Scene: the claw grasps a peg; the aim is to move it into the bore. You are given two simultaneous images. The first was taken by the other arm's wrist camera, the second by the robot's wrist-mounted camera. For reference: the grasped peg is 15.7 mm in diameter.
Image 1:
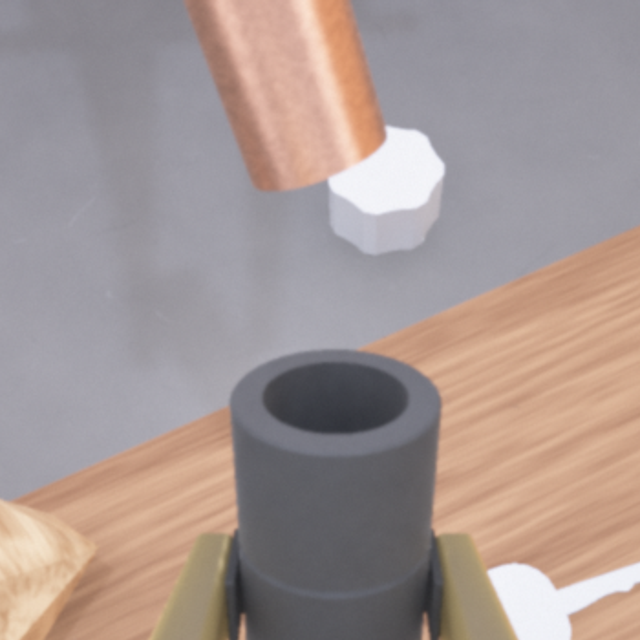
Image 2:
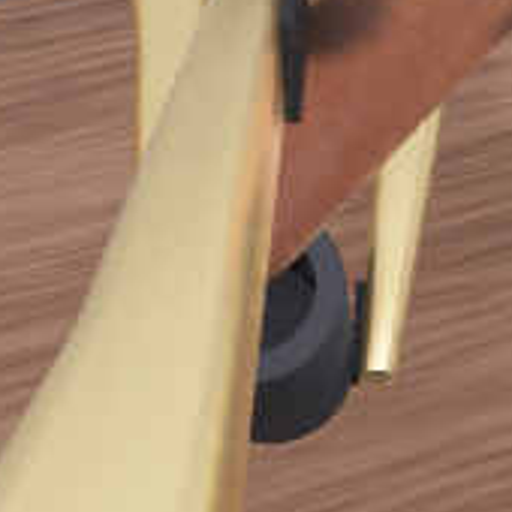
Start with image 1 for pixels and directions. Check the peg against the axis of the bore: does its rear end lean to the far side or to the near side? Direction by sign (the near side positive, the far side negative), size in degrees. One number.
+1
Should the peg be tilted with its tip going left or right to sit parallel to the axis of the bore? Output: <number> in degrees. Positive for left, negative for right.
+18
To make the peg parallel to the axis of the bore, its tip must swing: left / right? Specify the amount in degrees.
18° left
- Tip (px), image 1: (319, 158)
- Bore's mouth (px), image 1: (335, 396)
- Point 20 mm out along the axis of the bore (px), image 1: (336, 242)
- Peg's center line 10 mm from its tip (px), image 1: (288, 63)
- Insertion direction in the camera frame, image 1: [0.00, 0.79, 0.62]
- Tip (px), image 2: (243, 222)
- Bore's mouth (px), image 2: (249, 287)
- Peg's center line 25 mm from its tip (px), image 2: (293, 157)
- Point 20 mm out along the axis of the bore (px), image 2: (234, 244)
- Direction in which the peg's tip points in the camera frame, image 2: [-0.30, 0.42, 0.86]
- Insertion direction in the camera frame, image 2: [0.02, 0.45, 0.89]
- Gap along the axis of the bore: 29 mm
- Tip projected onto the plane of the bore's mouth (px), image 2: (263, 288)
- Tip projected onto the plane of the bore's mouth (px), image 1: (319, 396)
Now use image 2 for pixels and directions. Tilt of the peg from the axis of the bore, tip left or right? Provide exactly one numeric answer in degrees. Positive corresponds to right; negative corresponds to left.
-17
